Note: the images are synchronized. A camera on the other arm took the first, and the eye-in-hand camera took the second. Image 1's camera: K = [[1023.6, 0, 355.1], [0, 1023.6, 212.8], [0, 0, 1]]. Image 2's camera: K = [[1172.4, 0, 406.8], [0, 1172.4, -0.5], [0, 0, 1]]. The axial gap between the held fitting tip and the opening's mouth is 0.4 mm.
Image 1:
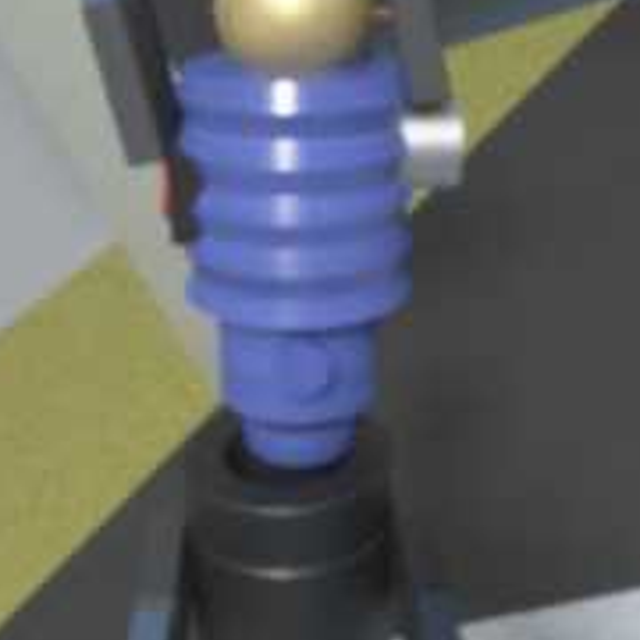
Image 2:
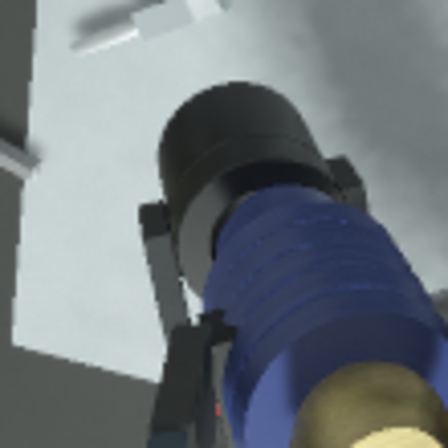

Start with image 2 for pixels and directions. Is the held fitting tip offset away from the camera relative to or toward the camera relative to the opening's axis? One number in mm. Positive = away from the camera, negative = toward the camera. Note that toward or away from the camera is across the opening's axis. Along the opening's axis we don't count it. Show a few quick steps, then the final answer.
Image 2: tip at (275, 228), opening at (265, 239)
Image 1: tip at (300, 438), opening at (287, 448)
Let g be the gap along the axis, d the offset away from image 2's camera, and s the offset to the right in image 2
s ≈ 2.3 mm
In image 2 it looks -1.2 mm out along the axis: 0.49 g + 0.87 d - 0.01 s = -1.2
In image 1 it looks 1.4 mm out along the axis: 0.85 g - 0.52 d + 0.08 s = 1.4
Solving: g = 0.4 mm, d = -1.6 mm
Final answer: -1.6
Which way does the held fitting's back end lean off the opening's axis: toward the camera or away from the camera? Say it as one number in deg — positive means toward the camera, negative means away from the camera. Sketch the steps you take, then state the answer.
Tip at (275, 228)
50 mm back along its center line: (346, 388)
If it were straight, that would be at (341, 399)
The difference has a component of 8.2 px toward the camera
At about 6.14 px/mm, that's 8.2 / 6.14 = 1.3 mm
Its back end leans asin(1.3 / 50) = 1° that way, so its tip points away from the camera
Final answer: 1
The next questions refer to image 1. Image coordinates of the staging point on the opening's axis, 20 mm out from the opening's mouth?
(282, 326)
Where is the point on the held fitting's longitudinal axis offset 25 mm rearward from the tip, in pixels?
(298, 282)
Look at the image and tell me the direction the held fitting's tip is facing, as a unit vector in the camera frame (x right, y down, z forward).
[0.00, 0.95, 0.30]
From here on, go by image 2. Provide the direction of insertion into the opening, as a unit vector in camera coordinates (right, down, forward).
[-0.28, -0.28, 0.92]
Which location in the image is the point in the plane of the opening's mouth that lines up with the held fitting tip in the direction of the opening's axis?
(275, 227)
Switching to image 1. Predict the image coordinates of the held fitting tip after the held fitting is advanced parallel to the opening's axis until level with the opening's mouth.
(300, 440)
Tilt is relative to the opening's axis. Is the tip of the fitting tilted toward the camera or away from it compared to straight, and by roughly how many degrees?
Toward the camera, 2°
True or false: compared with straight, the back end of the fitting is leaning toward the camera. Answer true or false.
false
